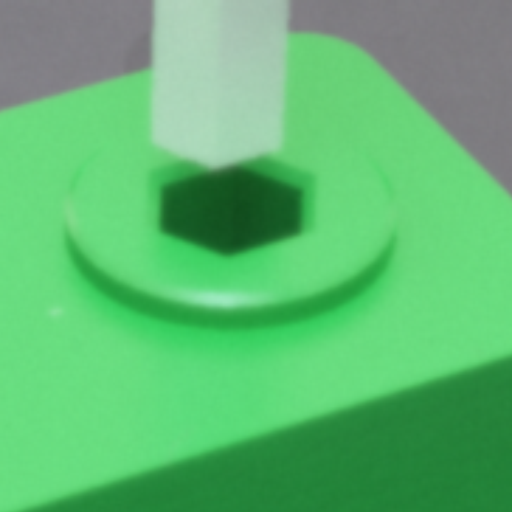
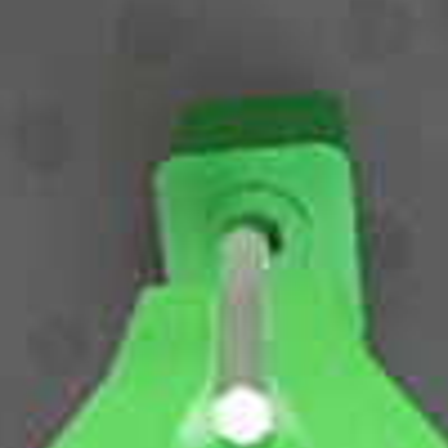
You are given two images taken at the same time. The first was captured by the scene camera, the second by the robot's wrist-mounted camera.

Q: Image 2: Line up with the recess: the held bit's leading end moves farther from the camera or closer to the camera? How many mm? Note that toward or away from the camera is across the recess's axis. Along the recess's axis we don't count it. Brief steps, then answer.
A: Image 2: tip at (244, 247), recess at (256, 239)
Image 1: tip at (217, 130), recess at (230, 200)
Let g be the gap along the axis, d the offset away from image 2's camera, and s the offset to the right in image 2
s ≈ -1.5 mm
In image 2 it looks 1.3 mm out along the axis: 0.35 g + 0.94 d + 0.01 s = 1.3
In image 1 it looks 3.4 mm out along the axis: 0.82 g - 0.16 d - 0.55 s = 3.4
Solving: g = 3.2 mm, d = 0.2 mm
Final answer: Closer, 0.2 mm
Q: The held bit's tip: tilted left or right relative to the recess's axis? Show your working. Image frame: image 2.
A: Tip at (244, 247)
50 mm back along its center line: (242, 404)
If it were straight, that would be at (224, 403)
The difference has a component of 17.9 px right
At about 8.95 px/mm, that's 17.9 / 8.95 = 2.0 mm
Its tail end leans asin(2.0 / 50) = 2° that way, so its tip points left
Final answer: Left
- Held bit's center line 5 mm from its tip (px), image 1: (220, 44)
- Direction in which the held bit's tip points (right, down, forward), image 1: [0.00, 0.72, 0.69]
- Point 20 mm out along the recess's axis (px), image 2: (250, 290)
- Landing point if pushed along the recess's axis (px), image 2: (245, 240)
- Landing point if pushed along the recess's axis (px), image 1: (216, 183)
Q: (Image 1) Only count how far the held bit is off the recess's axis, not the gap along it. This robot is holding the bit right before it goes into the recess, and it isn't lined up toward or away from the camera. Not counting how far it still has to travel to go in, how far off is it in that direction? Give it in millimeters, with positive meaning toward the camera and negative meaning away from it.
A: -1.4 mm
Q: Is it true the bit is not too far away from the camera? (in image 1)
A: No
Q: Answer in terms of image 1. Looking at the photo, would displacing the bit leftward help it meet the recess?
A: No
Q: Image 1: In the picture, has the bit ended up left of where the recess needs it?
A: Yes
